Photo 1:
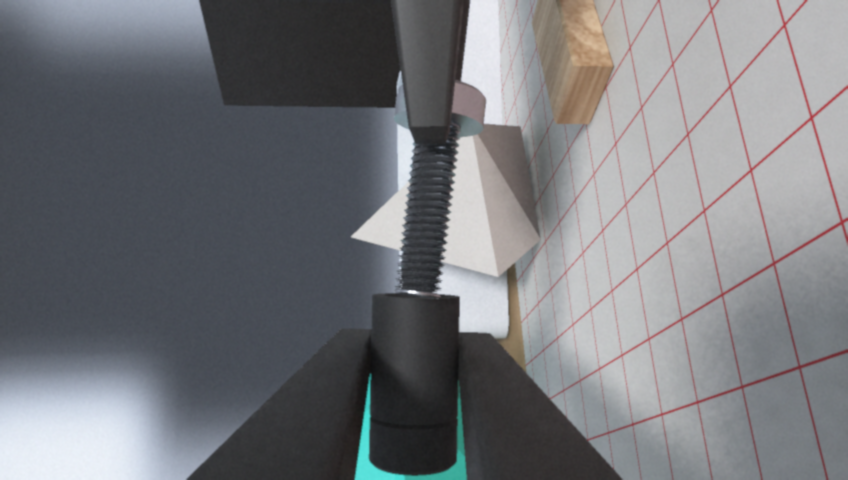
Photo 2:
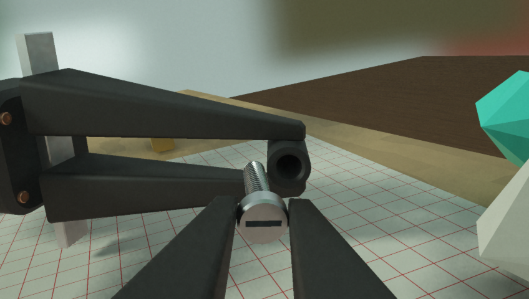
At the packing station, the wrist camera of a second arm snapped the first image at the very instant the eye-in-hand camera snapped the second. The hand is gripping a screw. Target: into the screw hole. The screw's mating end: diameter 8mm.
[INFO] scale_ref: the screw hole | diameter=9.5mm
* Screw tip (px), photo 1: (417, 295)
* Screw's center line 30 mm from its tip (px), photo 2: (262, 214)

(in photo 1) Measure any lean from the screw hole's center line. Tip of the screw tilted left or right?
Left
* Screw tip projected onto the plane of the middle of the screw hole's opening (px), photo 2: (253, 169)
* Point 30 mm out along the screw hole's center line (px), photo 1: (419, 130)
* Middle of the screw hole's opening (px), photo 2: (288, 168)
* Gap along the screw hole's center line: 0.001 m
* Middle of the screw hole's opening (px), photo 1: (416, 295)

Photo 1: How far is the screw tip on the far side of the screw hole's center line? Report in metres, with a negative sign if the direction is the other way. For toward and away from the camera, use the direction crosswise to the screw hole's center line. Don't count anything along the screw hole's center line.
-0.013

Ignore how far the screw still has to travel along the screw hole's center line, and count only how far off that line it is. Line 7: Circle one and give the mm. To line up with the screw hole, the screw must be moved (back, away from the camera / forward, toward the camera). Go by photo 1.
Back, away from the camera, 13 mm
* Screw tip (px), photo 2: (253, 170)
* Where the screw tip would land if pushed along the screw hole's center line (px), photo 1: (417, 300)
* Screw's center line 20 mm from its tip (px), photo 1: (431, 177)
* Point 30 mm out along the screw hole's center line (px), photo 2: (292, 202)

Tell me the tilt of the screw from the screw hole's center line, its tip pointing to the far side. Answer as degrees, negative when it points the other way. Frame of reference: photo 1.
-6.5

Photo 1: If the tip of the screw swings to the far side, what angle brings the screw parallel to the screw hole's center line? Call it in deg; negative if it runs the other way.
6.5

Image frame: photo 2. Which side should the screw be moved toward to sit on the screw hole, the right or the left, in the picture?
right

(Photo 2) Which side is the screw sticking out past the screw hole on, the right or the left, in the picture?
left
